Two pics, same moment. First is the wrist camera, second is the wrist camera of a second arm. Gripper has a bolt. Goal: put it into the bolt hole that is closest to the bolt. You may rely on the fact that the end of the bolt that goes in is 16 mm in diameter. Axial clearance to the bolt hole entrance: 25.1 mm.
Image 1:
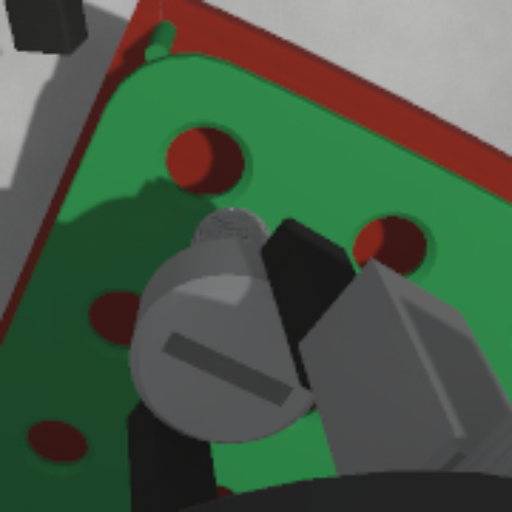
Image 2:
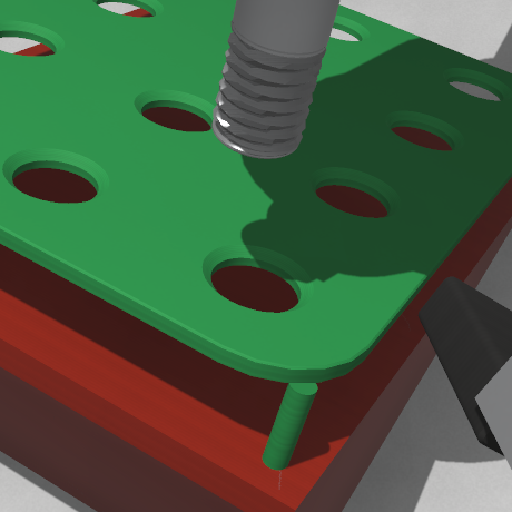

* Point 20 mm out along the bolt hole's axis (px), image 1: (198,209)
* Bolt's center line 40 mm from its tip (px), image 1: (229,349)
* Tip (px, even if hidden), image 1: (232,242)

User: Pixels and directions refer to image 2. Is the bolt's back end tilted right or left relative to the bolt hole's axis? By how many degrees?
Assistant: Left, 1 deg

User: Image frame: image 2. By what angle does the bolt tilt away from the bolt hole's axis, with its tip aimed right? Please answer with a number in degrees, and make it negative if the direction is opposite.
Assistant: 1
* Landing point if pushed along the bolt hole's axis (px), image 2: (223,255)
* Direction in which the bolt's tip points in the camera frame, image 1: [0.15, -0.44, 0.89]
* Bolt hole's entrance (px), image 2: (258,277)
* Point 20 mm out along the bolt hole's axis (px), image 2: (286,182)
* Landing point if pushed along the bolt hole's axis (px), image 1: (236,186)
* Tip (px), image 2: (255,135)
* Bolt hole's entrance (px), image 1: (204,166)

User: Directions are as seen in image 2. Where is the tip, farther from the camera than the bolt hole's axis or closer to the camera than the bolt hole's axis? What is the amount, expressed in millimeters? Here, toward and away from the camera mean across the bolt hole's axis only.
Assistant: Farther, 3.9 mm

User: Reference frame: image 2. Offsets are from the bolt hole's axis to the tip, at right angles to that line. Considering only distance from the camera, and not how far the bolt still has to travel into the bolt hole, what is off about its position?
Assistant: It is too far from the camera

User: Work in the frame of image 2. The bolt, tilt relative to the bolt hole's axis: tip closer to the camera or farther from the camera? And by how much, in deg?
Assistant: Farther, 5 deg

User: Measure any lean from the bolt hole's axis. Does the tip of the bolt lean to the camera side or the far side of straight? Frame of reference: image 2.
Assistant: It leans to the far side, by 5°.
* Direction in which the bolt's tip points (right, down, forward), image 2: [-0.16, 0.67, 0.73]

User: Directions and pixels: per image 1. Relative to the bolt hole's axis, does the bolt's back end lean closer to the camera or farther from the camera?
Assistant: Closer

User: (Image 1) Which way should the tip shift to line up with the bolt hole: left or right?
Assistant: Left

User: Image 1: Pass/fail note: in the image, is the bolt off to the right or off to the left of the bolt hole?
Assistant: Off to the right
